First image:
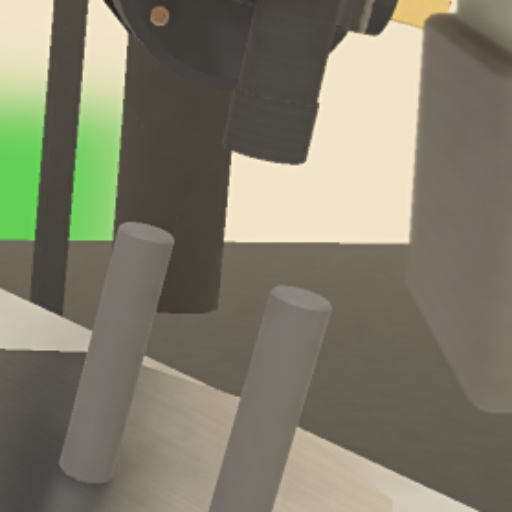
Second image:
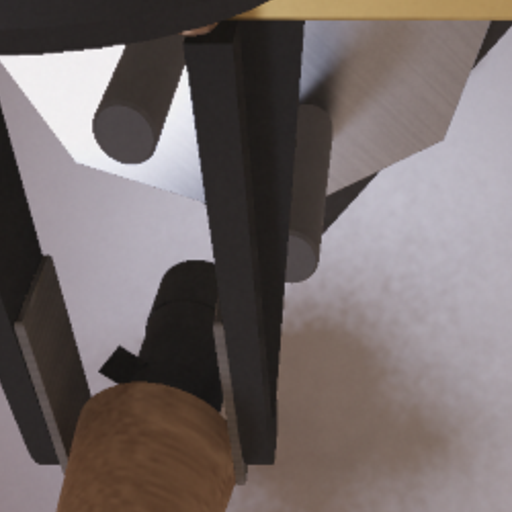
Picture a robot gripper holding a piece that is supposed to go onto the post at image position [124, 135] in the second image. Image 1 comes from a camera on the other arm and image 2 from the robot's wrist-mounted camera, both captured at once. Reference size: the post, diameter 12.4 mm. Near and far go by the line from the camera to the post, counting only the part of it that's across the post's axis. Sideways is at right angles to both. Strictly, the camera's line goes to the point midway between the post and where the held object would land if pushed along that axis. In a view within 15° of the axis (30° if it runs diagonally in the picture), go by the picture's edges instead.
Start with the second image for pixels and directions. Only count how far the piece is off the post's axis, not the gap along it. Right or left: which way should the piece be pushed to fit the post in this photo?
It should be pushed to the left.

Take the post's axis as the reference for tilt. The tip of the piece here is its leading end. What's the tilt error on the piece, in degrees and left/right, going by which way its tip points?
2° right

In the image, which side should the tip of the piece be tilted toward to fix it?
Left

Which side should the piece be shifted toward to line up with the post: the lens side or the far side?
the lens side

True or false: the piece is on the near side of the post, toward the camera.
False

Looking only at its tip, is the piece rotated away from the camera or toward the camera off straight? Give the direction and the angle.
Toward the camera, 2°

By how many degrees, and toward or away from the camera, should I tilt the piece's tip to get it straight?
2 degrees, away from the camera.
